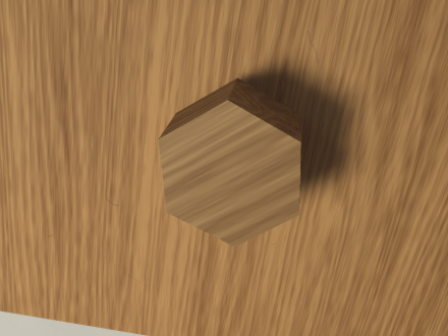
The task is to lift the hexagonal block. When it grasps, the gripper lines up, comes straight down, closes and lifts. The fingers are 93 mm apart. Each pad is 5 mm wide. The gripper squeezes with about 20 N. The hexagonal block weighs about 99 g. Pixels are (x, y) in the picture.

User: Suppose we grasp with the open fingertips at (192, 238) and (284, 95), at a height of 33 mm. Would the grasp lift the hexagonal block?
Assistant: Yes
